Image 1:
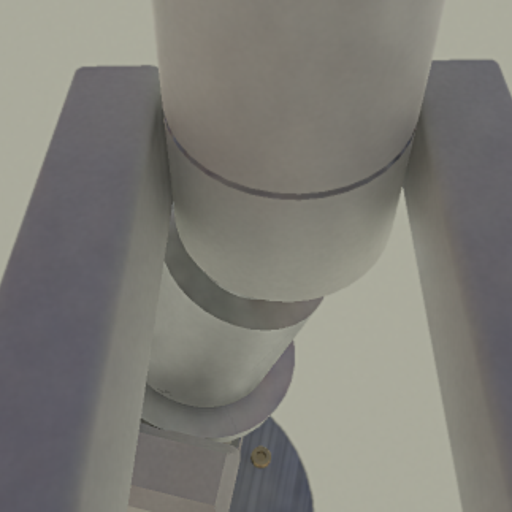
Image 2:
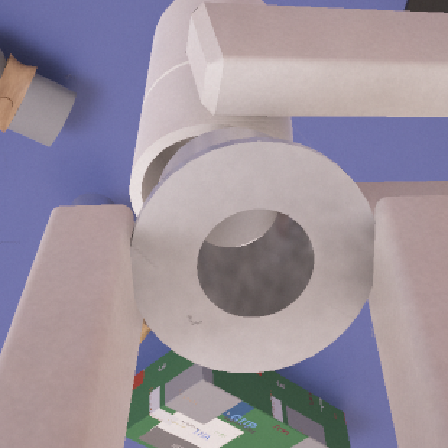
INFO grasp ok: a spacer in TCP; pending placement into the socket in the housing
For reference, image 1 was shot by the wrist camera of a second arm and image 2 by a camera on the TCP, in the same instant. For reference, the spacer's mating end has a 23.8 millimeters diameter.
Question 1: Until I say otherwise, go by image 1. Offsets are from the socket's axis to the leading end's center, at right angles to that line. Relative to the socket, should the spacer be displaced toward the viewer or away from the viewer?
Away from the viewer

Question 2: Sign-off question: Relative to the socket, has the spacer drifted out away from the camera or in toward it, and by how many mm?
In toward the camera, 2 mm

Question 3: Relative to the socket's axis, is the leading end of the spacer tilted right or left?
Right

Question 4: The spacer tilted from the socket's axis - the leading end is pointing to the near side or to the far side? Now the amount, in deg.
5.1 degrees to the far side

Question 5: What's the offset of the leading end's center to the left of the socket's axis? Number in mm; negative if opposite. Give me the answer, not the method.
5

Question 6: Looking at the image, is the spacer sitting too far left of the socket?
Yes
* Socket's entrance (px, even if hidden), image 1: (284, 204)
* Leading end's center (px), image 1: (247, 250)
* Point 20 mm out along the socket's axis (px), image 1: (279, 284)
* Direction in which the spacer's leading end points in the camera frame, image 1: [0.37, -0.66, -0.65]
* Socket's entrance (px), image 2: (213, 195)
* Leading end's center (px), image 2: (232, 202)
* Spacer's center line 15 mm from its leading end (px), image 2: (245, 238)
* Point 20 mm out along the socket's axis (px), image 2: (210, 280)
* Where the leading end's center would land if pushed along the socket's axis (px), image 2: (232, 174)
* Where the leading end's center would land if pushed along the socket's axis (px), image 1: (247, 219)
